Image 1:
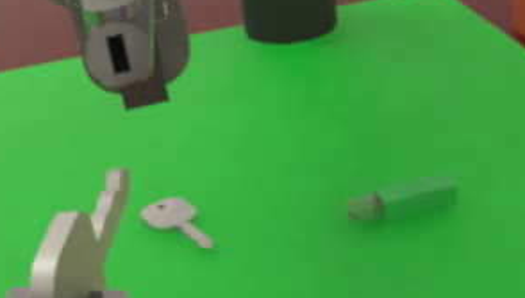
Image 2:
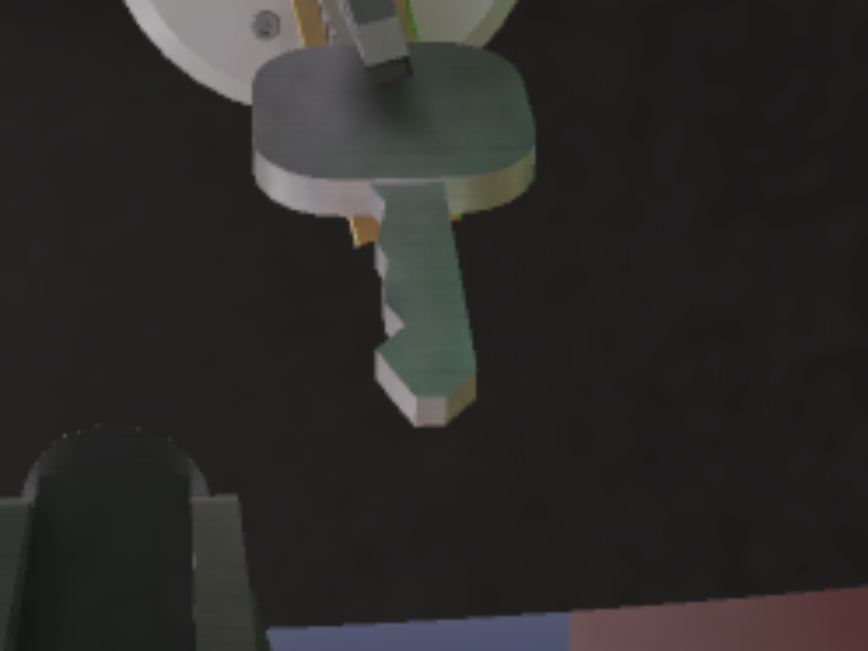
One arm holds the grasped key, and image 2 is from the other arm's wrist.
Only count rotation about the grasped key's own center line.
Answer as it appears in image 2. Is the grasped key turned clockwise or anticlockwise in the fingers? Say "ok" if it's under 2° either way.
Clockwise
